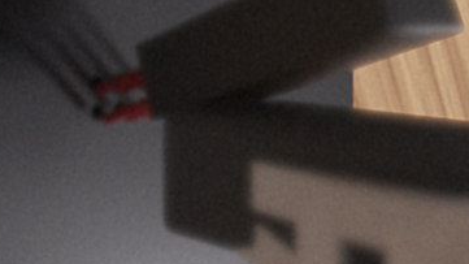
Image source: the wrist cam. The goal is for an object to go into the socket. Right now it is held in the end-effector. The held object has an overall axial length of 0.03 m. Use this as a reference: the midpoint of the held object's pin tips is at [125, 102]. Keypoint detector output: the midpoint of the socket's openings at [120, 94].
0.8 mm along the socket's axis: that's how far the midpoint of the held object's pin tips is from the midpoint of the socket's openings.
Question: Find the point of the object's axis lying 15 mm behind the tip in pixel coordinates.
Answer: [246, 54]
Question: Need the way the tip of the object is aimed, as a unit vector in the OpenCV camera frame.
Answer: [-0.57, 0.33, 0.75]
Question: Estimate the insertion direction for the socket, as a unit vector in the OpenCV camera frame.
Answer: [-0.60, 0.00, 0.80]
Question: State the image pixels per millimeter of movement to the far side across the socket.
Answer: 8.7
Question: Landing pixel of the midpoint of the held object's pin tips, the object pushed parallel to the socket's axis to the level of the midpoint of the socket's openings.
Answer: [120, 102]
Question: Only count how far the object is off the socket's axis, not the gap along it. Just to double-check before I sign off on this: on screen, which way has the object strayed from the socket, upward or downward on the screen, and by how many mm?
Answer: Downward, 0.6 mm
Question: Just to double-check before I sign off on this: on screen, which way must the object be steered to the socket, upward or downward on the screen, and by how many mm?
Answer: Upward, 0.6 mm
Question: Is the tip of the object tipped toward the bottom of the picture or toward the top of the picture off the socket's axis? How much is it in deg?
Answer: 19° down
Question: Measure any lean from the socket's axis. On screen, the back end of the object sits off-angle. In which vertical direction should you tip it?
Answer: Down
